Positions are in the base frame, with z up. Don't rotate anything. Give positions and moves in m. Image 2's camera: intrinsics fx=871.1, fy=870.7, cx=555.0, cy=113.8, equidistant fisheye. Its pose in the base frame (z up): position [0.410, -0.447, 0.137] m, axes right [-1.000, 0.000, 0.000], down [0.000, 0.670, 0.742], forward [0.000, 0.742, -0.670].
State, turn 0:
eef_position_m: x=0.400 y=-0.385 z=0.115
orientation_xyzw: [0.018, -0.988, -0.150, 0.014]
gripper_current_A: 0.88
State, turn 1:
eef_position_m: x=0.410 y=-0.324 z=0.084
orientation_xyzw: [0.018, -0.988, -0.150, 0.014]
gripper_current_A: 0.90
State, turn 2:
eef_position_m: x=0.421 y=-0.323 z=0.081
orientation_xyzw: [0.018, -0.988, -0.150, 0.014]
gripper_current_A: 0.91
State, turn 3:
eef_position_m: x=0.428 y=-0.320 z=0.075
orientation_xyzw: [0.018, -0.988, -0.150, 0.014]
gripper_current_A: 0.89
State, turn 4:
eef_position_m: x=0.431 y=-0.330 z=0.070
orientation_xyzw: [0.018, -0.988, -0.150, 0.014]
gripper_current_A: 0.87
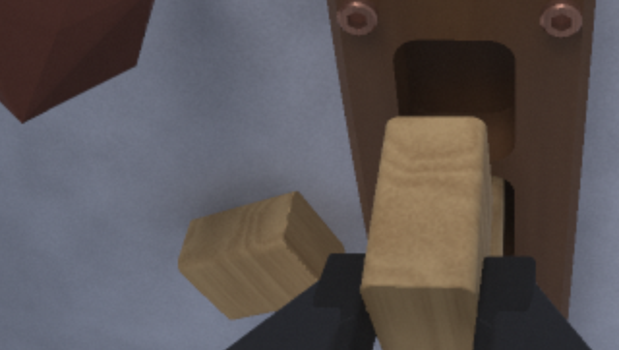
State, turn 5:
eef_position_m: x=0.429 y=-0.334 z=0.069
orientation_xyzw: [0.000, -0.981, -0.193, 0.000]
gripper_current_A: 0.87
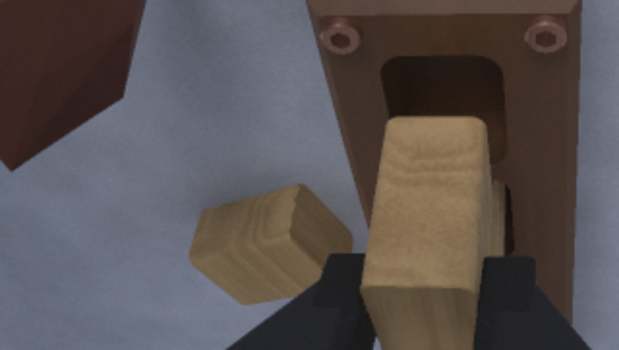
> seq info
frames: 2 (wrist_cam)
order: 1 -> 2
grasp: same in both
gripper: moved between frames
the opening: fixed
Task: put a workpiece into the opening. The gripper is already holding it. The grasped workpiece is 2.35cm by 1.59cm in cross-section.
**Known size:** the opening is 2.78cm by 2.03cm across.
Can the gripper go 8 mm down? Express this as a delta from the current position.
x=0.000 y=0.000 z=-0.008
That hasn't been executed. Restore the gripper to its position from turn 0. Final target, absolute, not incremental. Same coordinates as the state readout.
x=0.400 y=-0.385 z=0.115
